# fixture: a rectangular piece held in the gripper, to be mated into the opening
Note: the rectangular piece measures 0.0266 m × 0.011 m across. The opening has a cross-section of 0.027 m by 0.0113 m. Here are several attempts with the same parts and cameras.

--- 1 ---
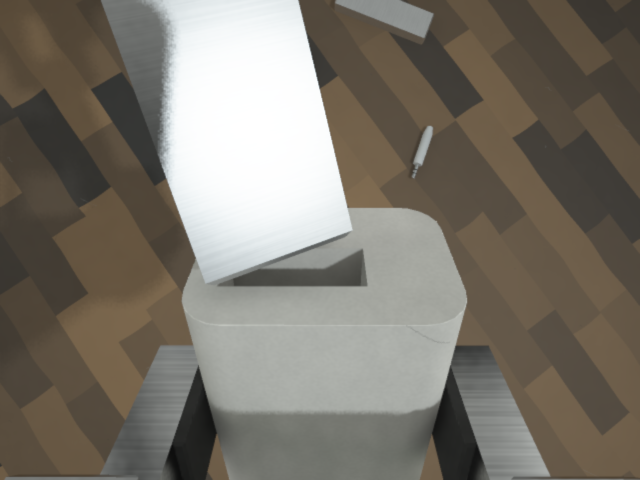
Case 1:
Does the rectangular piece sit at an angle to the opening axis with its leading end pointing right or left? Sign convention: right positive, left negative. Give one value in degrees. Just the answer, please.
+12

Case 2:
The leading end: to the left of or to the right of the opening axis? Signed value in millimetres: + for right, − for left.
-3.1

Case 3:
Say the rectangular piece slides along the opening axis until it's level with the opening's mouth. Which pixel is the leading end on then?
(277, 270)

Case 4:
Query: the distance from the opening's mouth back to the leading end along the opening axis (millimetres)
3.9 mm

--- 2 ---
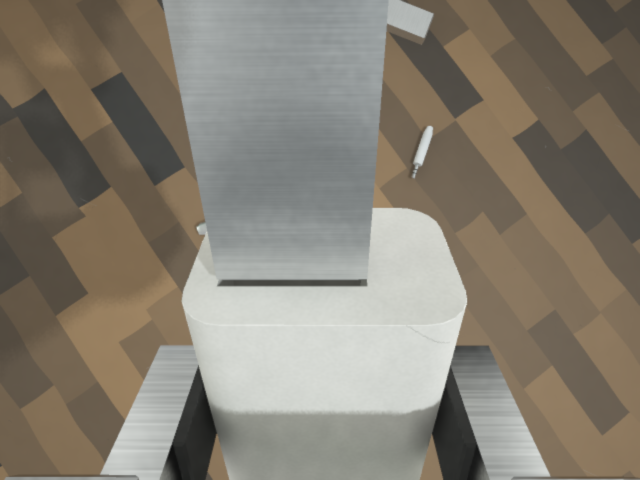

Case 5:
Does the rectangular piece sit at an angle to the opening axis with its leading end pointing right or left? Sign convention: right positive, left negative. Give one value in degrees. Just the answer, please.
0

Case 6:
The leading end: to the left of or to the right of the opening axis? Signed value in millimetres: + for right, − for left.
0.0

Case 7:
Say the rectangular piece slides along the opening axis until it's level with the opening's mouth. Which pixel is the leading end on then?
(293, 266)

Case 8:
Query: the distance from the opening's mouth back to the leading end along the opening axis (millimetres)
0.3 mm

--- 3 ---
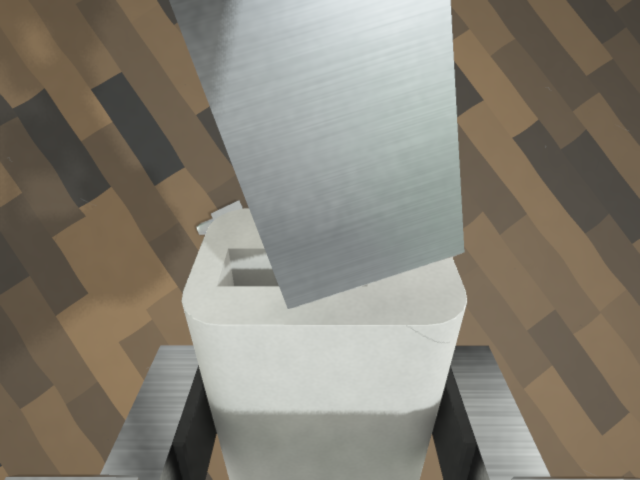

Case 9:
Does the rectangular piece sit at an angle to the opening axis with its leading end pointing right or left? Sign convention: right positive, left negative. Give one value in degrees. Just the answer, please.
+13

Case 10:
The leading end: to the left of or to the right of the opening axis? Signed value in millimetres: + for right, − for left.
+12.5

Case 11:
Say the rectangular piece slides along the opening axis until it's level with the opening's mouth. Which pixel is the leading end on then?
(363, 308)

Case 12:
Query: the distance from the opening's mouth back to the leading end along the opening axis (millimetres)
9.3 mm

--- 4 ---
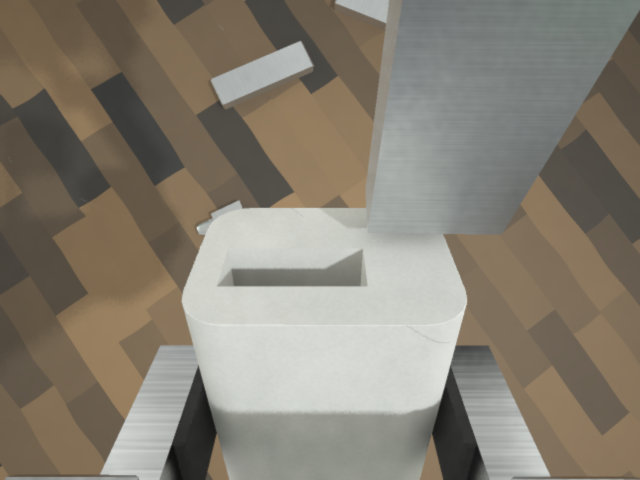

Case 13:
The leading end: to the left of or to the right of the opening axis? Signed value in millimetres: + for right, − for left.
+26.1

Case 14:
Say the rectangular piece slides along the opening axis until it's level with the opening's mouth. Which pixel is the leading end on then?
(427, 228)

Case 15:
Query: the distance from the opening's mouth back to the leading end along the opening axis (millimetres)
3.2 mm

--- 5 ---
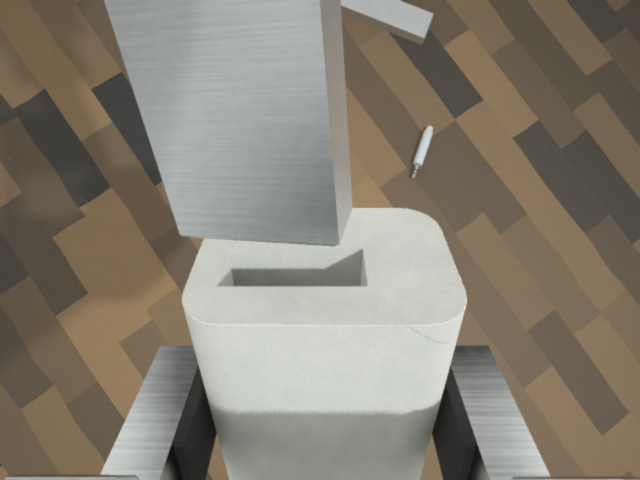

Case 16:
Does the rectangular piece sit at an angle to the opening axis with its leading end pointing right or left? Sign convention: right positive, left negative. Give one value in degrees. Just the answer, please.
+5

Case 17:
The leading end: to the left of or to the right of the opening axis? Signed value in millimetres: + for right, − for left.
-3.9

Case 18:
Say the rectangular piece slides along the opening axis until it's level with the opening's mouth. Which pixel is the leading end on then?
(273, 277)

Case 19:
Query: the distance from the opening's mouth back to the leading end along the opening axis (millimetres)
11.1 mm
